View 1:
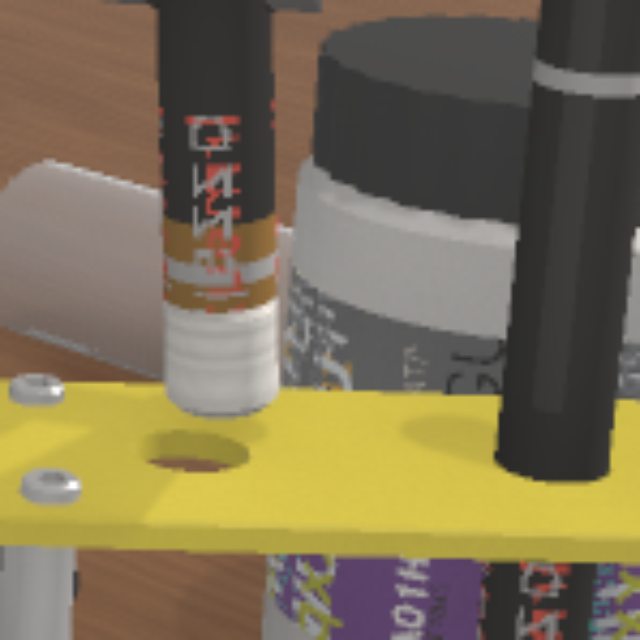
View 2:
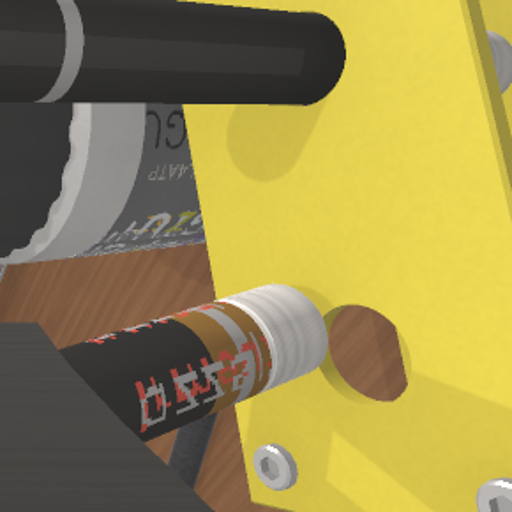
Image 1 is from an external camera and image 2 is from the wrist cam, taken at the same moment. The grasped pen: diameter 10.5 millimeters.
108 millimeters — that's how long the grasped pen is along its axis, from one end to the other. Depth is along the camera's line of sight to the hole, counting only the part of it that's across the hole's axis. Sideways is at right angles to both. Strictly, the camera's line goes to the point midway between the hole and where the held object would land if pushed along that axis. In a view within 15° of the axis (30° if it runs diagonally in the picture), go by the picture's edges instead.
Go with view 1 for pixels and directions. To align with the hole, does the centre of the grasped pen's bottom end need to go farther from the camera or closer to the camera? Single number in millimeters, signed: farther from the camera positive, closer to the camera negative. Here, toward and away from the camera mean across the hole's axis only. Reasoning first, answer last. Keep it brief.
View 1: leading end at (222, 402), hole at (190, 450)
View 2: leading end at (289, 327), hole at (359, 354)
Let g be the gap along the axis, d the offset away from view 1's camera, and s the offset to the right in view 1
s ≈ 2.6 mm
In view 1 it looks 4.8 mm out along the axis: 0.94 g + 0.34 d = 4.8
In view 2 it looks 5.8 mm out along the axis: 0.58 g + 0.77 d - 0.29 s = 5.8
Solving: g = 2.8 mm, d = 6.4 mm
So: -6.4
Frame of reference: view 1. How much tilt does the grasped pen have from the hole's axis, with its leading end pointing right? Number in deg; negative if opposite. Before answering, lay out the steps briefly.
Leading end at (222, 402)
30 mm back along its center line: (216, 94)
If it were straight, that would be at (245, 91)
The difference has a component of 29.2 px left
At about 11.0 px/mm, that's 29.2 / 11.0 = 2.7 mm
Its tail end leans asin(2.7 / 30) = 5° that way, so its leading end points right
So: 5
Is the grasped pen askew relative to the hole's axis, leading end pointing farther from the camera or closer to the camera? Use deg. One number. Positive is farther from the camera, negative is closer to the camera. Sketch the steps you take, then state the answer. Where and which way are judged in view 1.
Leading end at (222, 402)
30 mm back along its center line: (216, 94)
If it were straight, that would be at (245, 91)
The difference has a component of 3.0 px closer to the camera
At about 2.49 px/mm, that's 3.0 / 2.49 = 1.2 mm
Its tail end leans asin(1.2 / 30) = 2° that way, so its leading end points farther from the camera
So: 2
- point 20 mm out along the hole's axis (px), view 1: (205, 242)
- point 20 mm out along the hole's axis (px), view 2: (232, 385)
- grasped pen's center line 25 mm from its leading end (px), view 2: (133, 384)
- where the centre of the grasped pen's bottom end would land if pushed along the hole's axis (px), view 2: (304, 324)
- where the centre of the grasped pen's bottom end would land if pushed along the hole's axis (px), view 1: (220, 429)
